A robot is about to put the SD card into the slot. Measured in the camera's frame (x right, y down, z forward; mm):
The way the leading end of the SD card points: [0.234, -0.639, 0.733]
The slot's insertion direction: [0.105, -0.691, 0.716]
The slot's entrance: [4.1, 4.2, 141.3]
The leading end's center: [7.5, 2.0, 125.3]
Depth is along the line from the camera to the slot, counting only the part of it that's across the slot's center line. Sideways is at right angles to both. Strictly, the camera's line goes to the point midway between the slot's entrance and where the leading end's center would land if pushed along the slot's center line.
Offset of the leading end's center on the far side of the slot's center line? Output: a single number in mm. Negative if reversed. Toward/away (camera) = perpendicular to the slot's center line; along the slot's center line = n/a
-12.9

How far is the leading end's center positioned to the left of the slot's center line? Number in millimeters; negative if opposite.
-3.8

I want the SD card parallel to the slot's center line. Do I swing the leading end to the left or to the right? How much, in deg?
8° left

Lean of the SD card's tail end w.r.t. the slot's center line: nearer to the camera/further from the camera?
nearer
